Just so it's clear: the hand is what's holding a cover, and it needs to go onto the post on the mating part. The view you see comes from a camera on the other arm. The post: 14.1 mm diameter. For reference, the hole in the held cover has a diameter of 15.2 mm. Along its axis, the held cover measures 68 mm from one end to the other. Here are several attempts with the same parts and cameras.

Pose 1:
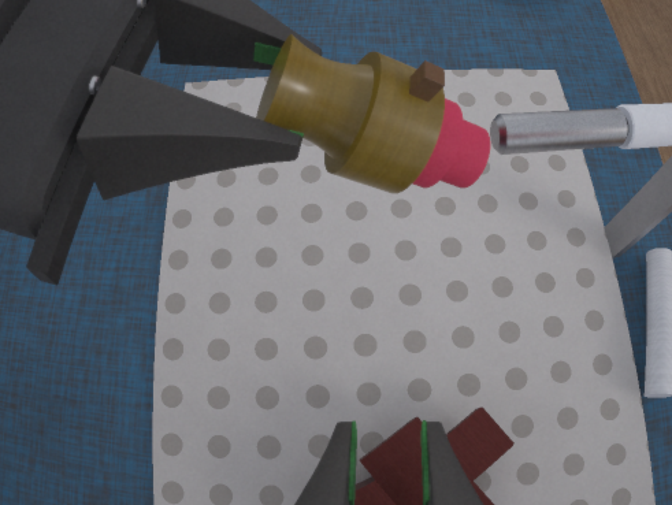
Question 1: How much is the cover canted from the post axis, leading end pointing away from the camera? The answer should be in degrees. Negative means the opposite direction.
17.0

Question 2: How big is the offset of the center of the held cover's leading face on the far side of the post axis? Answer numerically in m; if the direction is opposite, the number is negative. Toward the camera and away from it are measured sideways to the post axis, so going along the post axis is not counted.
-0.0063
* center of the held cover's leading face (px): (471, 157)
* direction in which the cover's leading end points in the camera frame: [0.89, 0.29, 0.36]
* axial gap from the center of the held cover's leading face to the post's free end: 0.0107 m

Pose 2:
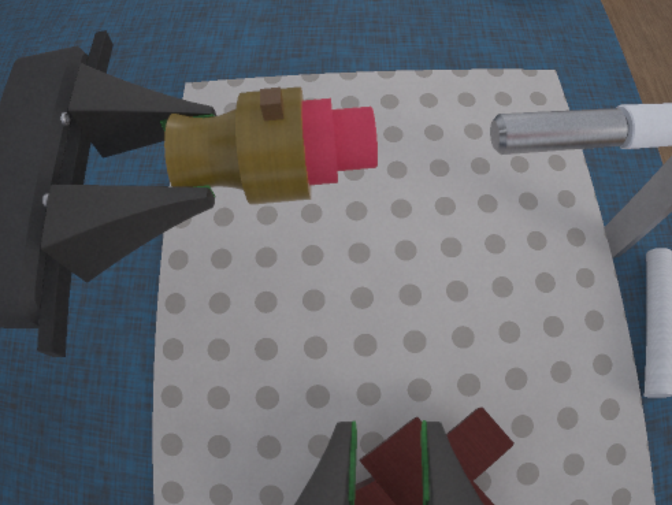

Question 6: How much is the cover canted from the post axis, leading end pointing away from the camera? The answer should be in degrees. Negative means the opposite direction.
0.2

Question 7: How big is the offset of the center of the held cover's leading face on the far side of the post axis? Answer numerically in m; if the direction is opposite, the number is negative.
0.0052
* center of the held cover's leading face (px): (374, 137)
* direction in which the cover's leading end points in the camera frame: [0.99, -0.09, 0.08]
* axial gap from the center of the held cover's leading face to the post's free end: 0.0406 m
